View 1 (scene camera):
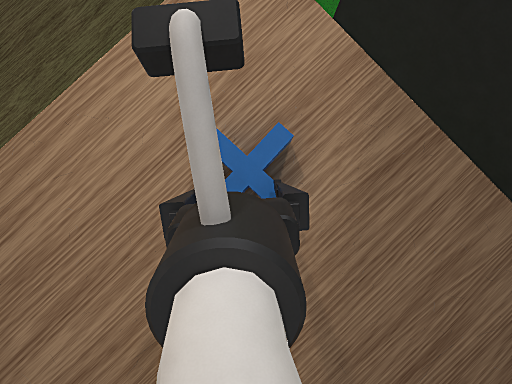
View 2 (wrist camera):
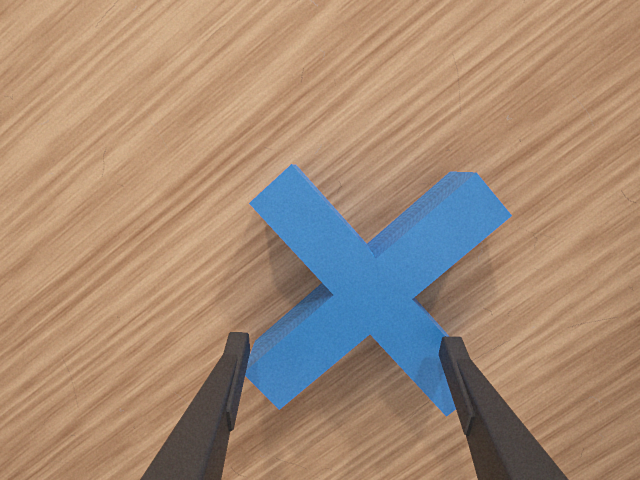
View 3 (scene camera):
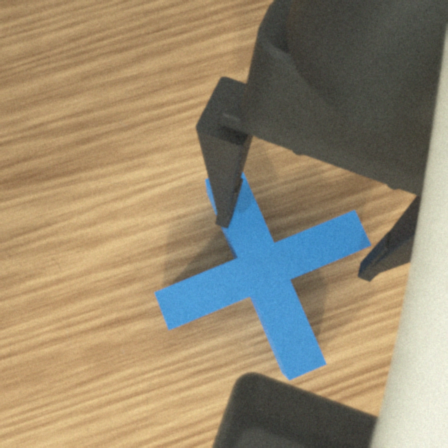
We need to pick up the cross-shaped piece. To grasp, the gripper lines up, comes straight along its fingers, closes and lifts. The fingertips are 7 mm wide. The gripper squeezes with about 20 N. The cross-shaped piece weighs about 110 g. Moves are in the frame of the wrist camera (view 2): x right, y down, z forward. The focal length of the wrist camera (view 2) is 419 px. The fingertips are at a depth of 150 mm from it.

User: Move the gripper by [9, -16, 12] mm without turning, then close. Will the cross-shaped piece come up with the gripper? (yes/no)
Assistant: yes

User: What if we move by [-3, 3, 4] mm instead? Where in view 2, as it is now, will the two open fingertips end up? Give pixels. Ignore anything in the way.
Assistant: [243, 346] and [428, 350]

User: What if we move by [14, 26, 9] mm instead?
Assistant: [291, 403] and [470, 406]
